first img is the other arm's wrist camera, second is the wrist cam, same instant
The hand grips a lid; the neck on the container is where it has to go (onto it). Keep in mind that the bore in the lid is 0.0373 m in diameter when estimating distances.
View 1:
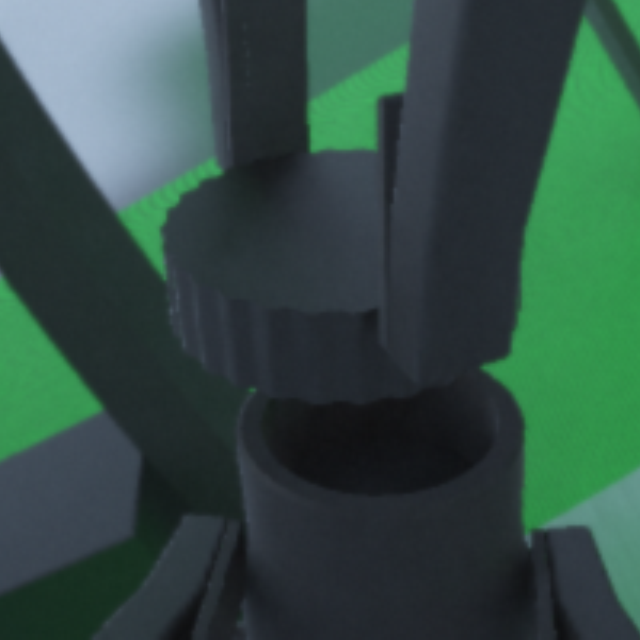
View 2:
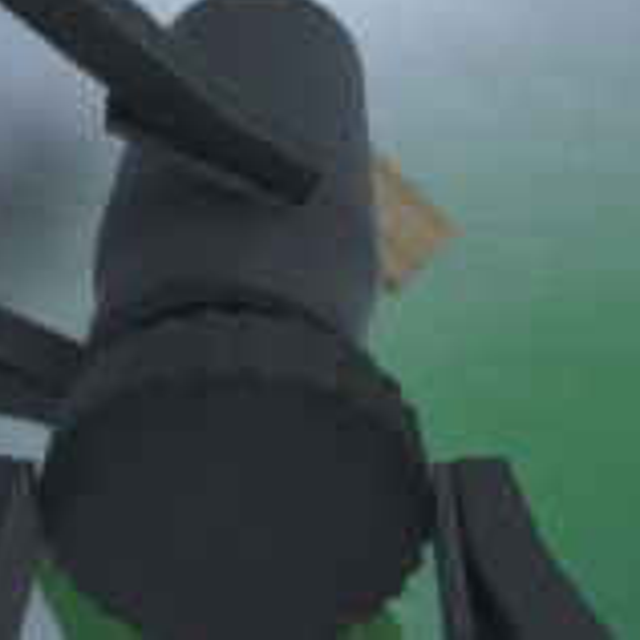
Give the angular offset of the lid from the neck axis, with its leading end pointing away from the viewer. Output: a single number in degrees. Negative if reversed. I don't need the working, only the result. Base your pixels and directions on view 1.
-1.0
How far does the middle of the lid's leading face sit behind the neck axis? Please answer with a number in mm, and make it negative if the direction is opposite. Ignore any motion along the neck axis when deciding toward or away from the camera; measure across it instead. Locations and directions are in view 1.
1.5
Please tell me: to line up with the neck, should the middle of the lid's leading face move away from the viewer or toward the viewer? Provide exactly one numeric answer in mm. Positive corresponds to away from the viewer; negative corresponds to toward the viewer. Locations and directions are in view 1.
-1.5
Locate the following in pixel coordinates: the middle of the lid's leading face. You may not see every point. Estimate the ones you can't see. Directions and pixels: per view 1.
(345, 303)
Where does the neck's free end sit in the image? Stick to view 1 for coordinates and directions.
(380, 420)
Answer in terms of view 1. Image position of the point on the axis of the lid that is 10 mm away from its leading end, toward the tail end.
(341, 231)
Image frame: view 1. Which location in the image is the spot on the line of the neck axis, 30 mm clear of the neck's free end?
(371, 217)
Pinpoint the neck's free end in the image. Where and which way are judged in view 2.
(222, 399)
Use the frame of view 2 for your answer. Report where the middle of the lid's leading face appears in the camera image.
(237, 462)
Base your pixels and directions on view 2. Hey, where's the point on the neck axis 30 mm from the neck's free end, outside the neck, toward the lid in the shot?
(206, 545)
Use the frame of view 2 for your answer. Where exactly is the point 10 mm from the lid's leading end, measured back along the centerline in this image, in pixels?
(235, 513)
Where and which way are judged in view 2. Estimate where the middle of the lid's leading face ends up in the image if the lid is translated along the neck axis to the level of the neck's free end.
(244, 382)
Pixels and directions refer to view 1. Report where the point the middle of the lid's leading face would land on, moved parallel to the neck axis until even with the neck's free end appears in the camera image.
(352, 414)
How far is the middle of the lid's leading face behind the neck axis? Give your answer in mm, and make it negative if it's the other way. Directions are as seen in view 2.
-2.8
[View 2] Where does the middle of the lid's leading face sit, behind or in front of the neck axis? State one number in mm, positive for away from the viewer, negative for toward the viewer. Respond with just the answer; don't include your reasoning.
-2.8
